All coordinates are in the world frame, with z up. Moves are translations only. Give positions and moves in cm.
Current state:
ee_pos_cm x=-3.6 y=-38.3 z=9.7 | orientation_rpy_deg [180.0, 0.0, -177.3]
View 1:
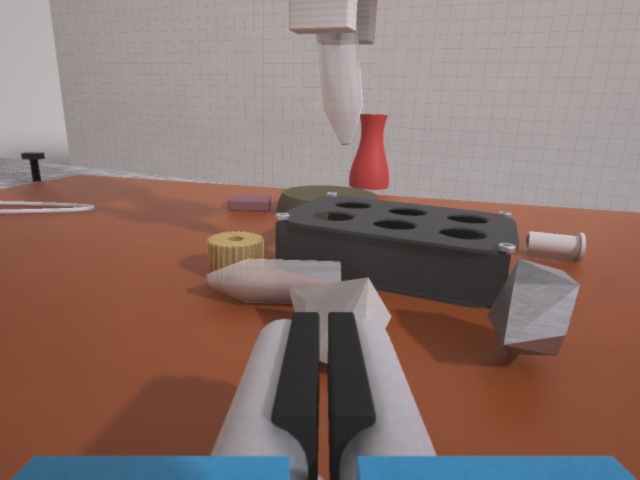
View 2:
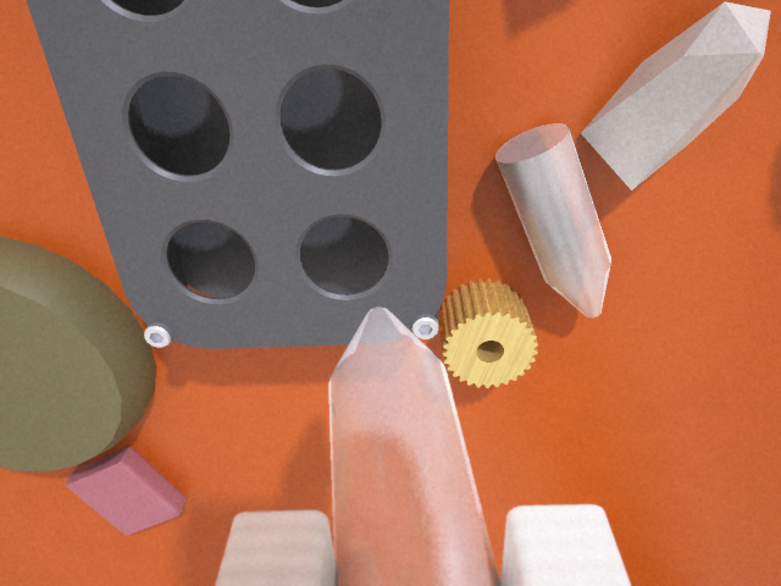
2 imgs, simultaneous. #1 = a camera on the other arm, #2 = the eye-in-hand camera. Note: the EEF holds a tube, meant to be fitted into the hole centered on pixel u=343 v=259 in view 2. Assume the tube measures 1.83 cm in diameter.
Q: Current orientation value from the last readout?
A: [180.0, 0.0, -177.3]

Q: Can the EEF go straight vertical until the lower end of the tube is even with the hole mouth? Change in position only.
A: x=0.0 y=0.0 z=-3.7
